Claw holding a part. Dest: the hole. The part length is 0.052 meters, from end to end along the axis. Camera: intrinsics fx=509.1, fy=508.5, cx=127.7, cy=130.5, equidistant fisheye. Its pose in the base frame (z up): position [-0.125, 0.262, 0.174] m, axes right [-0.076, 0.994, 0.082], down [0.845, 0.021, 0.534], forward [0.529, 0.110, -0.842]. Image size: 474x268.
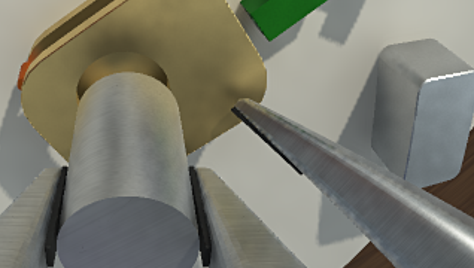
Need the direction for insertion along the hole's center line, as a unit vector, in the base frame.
[0.00, 0.00, -1.00]
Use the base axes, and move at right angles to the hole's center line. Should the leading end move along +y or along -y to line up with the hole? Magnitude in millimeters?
0.5 mm +y
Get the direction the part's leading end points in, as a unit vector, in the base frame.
[-0.02, 0.08, -1.00]
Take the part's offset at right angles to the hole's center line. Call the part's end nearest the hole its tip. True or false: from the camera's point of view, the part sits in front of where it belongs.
True
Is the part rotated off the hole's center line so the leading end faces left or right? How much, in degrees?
4.7° right
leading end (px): [128, 118]
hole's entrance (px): [123, 95]
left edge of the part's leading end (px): [77, 124]
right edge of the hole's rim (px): [170, 87]
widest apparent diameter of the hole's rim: 94 px
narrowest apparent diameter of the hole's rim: 82 px
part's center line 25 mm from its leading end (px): [128, 170]
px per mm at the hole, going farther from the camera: 2.7
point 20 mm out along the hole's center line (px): [128, 127]
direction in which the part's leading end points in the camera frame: [0.00, -0.54, 0.84]
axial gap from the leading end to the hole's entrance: 21.1 mm
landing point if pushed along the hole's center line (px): [122, 84]
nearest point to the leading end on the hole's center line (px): [128, 129]
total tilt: 4.7°
